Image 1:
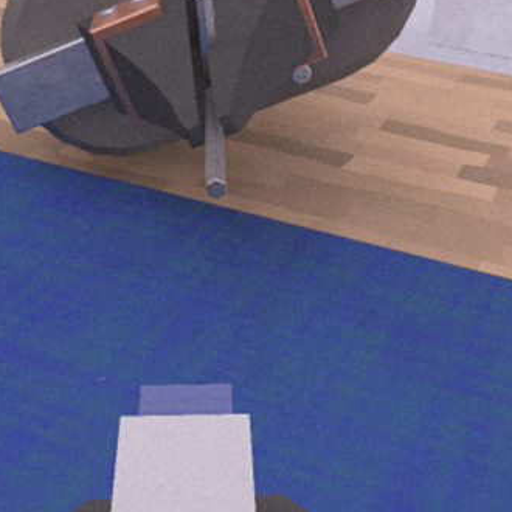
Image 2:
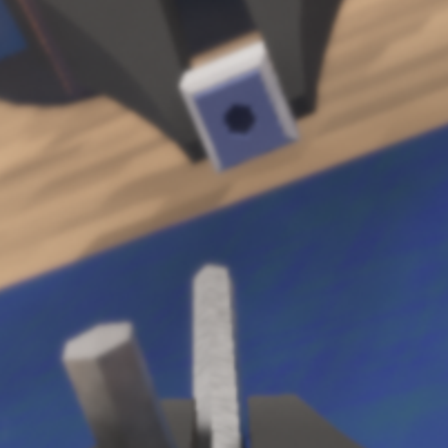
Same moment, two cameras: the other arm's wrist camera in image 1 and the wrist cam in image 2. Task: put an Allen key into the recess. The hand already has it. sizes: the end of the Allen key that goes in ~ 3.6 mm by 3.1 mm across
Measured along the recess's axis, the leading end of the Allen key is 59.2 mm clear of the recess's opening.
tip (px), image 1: (216, 189)
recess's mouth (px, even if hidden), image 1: (187, 421)
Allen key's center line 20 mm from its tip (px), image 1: (214, 147)
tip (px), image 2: (213, 282)
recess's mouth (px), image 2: (240, 120)
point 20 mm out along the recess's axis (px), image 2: (238, 146)
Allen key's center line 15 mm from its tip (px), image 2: (216, 352)
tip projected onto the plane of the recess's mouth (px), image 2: (225, 162)
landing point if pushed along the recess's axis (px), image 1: (224, 450)

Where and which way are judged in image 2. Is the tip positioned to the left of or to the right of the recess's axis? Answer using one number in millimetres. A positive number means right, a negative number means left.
-2

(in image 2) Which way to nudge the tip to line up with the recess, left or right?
right

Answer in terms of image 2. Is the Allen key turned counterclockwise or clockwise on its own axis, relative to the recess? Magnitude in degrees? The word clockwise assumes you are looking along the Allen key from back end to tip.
5° clockwise

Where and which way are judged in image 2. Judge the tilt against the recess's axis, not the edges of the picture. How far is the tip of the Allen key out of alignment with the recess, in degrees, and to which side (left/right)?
2 degrees, left

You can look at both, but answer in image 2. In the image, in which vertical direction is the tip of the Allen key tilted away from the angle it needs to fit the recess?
Up

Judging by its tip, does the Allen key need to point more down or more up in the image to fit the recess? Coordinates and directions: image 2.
down

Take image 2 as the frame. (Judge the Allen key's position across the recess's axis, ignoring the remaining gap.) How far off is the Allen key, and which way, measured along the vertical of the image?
5 mm toward the bottom

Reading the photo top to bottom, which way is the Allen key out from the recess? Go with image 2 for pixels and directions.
Toward the bottom
